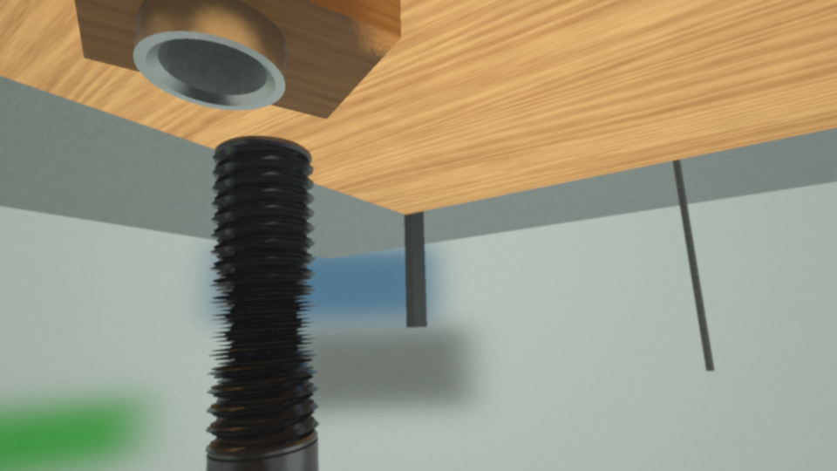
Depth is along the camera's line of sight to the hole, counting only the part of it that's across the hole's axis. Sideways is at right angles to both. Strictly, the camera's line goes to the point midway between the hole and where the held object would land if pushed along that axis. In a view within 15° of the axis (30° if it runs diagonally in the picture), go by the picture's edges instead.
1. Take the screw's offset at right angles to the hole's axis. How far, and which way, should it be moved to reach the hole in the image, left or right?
11 mm left
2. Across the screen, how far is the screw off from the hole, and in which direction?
11 mm to the right
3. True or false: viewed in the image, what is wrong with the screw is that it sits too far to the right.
True
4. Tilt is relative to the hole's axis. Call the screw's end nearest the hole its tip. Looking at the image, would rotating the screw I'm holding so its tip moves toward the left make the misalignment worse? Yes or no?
Yes
